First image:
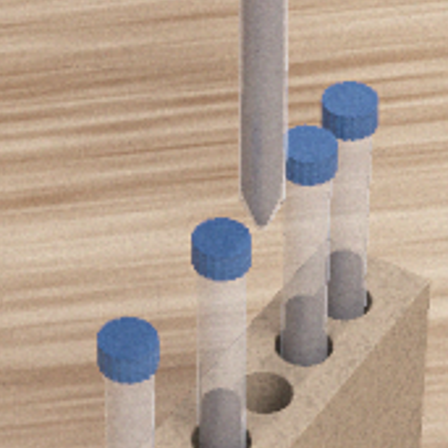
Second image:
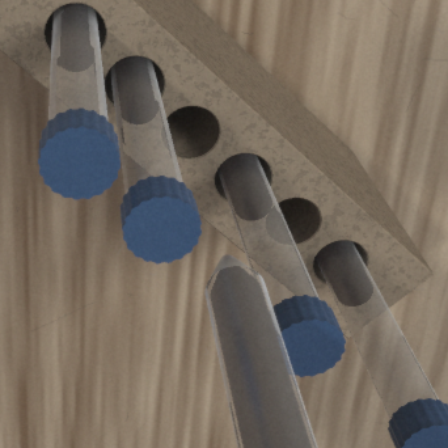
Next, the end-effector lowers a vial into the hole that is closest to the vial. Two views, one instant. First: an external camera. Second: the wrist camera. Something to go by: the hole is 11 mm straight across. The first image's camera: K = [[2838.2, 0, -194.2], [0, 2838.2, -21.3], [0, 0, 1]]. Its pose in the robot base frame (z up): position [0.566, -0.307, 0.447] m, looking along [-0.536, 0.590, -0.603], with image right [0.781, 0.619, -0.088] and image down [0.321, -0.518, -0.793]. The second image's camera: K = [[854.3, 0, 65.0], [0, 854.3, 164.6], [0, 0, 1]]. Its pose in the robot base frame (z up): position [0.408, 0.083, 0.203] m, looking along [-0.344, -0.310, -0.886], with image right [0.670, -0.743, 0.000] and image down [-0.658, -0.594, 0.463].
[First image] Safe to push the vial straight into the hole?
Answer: Yes. It's lined up and straight, so guide it straight in.
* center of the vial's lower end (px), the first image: (261, 226)
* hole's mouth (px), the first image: (263, 391)
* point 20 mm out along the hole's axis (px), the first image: (264, 314)
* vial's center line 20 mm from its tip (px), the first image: (262, 140)
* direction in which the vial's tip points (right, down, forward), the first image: [0.09, 0.80, 0.59]
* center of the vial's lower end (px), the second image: (227, 260)
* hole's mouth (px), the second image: (190, 133)
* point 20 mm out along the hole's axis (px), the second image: (205, 184)
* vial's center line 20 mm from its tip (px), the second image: (251, 350)
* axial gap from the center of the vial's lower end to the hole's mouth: 41.8 mm
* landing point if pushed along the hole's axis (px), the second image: (190, 136)
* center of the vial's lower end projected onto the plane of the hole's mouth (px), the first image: (259, 392)
